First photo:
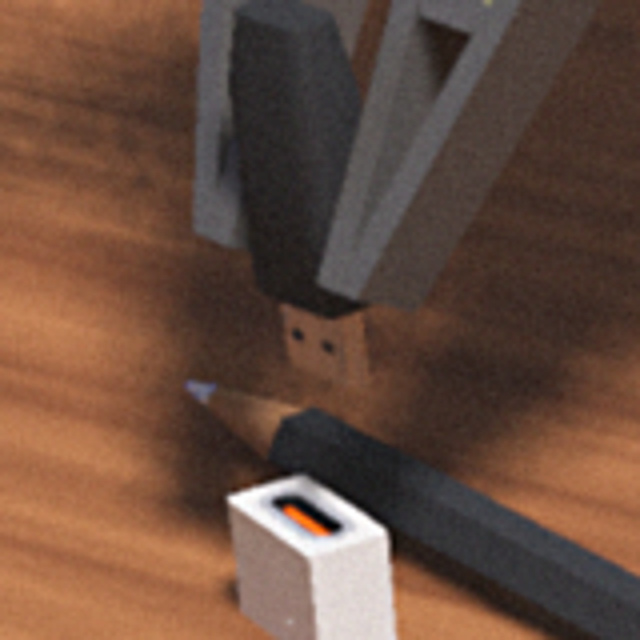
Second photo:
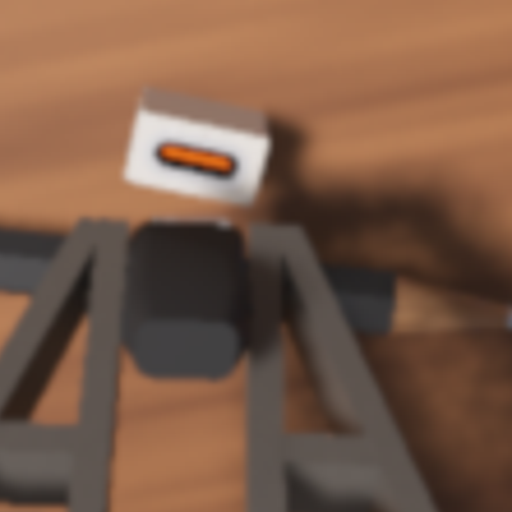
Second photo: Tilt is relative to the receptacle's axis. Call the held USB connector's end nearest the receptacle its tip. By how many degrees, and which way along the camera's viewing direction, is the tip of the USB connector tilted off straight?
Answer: 2° away from the camera

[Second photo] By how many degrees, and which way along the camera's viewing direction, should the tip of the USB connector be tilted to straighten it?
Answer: 2° toward the camera

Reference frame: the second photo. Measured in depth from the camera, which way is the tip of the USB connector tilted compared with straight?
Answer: Away from the camera

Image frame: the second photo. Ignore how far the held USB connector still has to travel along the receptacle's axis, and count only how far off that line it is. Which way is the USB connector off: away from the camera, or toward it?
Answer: away

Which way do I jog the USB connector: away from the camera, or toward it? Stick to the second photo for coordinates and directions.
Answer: toward

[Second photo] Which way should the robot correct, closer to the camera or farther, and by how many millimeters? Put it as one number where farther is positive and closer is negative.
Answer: -3 mm

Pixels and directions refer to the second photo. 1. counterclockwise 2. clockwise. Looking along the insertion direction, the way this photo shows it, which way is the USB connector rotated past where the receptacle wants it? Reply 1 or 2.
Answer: 1

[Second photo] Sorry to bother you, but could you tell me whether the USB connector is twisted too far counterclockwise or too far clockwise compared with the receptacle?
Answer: Counterclockwise
